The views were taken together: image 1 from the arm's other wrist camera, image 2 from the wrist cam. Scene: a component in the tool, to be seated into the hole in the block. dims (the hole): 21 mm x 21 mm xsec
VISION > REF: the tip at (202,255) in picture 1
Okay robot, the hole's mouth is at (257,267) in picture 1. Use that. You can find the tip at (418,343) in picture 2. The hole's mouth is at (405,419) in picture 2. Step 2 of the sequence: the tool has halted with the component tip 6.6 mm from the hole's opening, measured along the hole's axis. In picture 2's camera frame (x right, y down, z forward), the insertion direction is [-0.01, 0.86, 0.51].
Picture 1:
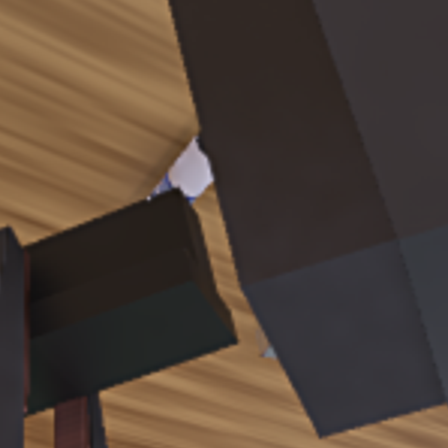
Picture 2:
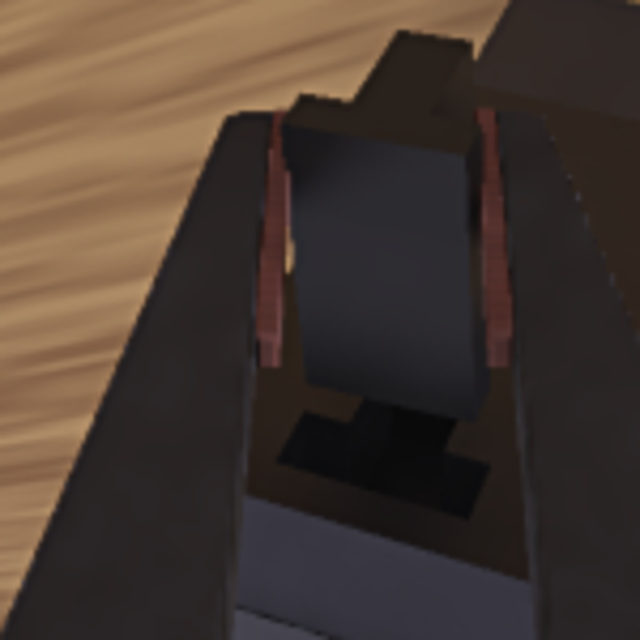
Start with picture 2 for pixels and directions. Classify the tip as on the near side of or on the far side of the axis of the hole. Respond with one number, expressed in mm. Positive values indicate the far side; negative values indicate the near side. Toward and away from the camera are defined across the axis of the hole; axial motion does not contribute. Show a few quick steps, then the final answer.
Picture 2: tip at (418,343), hole at (405,419)
Picture 1: tip at (202,255), hole at (257,267)
Let g be the gap along the axis, d the offset away from picture 2's camera, and s the offset to the right in picture 2
s ≈ 1.2 mm
In picture 2 it looks 7.8 mm out along the axis: 0.7 g + 0.72 d = 7.8
In picture 1 it looks 6.4 mm out along the axis: 1.0 g - 0.07 d + 0.06 s = 6.4
Solving: g = 6.6 mm, d = 4.4 mm
Answer: 4.4
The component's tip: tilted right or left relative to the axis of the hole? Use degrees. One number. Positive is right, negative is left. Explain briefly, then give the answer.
Tip at (418,343)
30 mm back along its center line: (405,112)
If it were straight, that would be at (425,114)
The difference has a component of 19.6 px left
At about 10.25 px/mm, that's 19.6 / 10.25 = 1.9 mm
Its back end leans asin(1.9 / 30) = 4° that way, so its tip points right
Answer: 4
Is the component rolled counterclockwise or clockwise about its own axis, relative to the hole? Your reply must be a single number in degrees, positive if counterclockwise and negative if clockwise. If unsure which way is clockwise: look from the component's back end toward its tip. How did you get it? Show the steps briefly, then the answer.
Across its tip, its midline runs from (338,325) to (501,361)
Matched to the hole, that would run from (338,325) to (501,361)
So it's rolled about 0°
Answer: 0
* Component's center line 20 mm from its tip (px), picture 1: (68,304)
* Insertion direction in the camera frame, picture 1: [0.92, -0.31, -0.24]
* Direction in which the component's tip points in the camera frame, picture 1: [0.89, -0.36, -0.28]
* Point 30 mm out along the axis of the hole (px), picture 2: (410,196)
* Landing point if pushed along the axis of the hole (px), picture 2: (417,388)
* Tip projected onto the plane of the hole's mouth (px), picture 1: (250,239)
